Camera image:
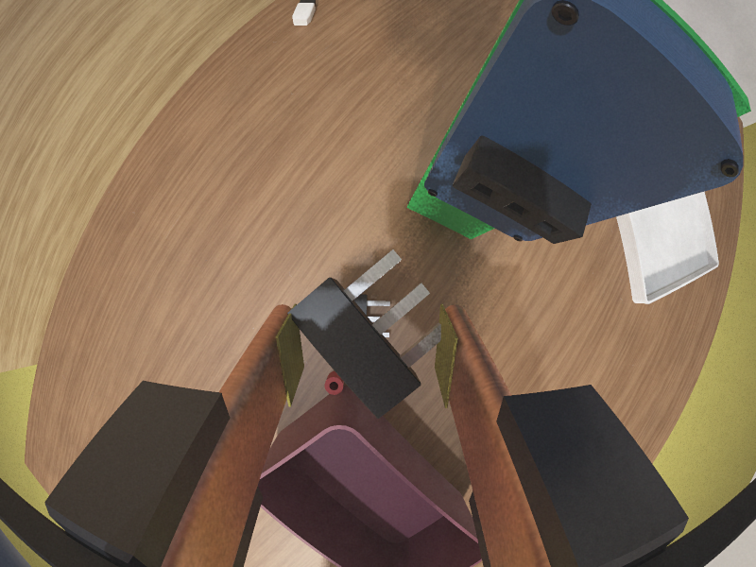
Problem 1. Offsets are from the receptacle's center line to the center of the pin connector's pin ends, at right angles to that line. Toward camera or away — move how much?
5 mm away from the camera.
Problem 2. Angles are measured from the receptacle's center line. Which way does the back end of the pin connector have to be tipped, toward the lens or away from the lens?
Away from the lens
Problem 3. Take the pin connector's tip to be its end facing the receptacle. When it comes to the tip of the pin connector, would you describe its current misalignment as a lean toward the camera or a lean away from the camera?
Away
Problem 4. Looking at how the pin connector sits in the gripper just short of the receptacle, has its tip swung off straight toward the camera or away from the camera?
Its tip has swung 6° away from the camera.
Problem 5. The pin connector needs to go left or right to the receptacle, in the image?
Right
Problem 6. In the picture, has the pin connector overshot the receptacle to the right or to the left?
It has overshot to the left.
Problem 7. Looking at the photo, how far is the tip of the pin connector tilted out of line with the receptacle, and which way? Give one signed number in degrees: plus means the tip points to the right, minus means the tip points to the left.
24°
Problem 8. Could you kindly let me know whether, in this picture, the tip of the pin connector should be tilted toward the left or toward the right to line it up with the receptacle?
The tip should be tilted toward the left.
